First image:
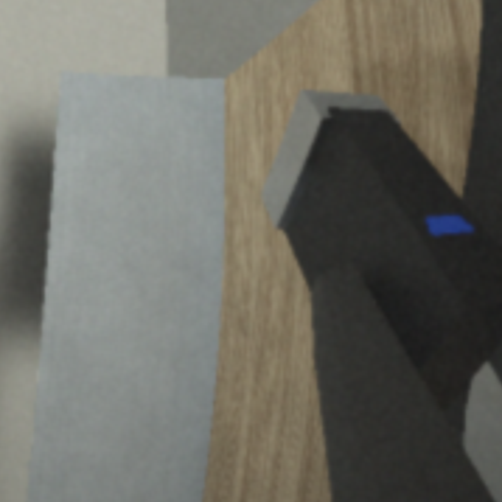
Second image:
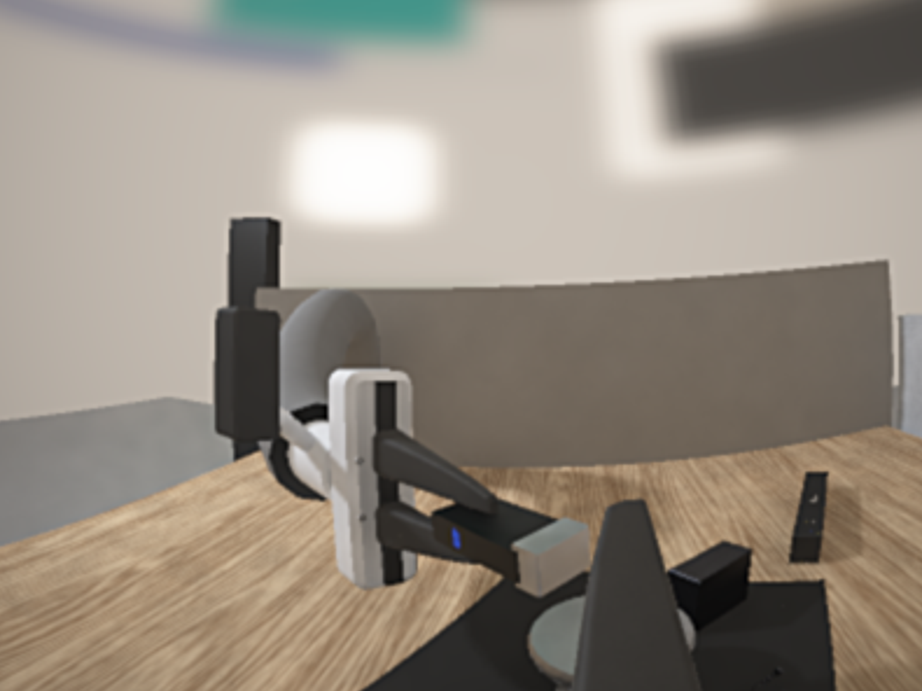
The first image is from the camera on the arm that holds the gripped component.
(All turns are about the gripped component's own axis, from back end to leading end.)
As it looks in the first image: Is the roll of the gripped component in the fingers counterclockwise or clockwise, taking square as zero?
Clockwise
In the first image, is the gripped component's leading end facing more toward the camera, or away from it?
Away
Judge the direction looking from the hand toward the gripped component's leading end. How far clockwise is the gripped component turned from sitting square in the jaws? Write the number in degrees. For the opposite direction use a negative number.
8
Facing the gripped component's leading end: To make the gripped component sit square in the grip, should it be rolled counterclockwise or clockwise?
Clockwise
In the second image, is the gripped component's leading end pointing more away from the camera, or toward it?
Toward
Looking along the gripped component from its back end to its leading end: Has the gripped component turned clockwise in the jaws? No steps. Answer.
Yes
